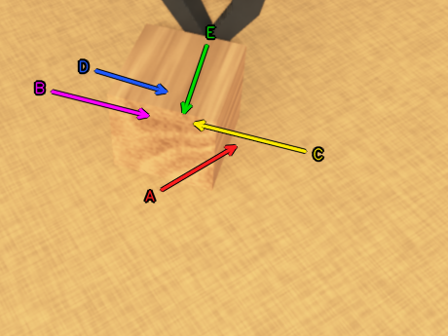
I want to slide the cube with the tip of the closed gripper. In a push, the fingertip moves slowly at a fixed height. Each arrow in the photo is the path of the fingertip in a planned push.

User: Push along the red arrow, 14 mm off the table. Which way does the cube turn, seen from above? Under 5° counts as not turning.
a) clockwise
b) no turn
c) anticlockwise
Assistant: c
